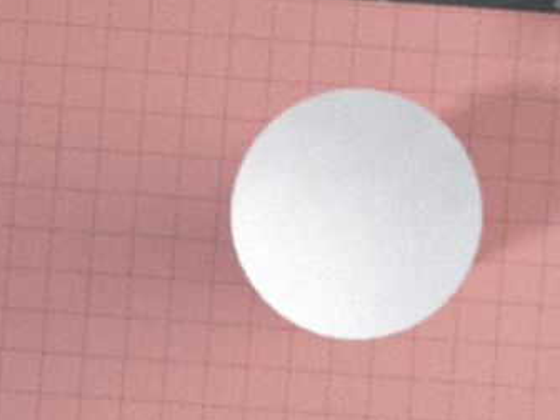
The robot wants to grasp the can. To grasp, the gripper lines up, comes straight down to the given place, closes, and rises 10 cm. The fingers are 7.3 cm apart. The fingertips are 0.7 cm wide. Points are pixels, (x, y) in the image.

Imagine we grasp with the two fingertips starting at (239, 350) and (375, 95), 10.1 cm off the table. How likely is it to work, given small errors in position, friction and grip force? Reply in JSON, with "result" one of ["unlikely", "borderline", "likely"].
{"result": "borderline"}
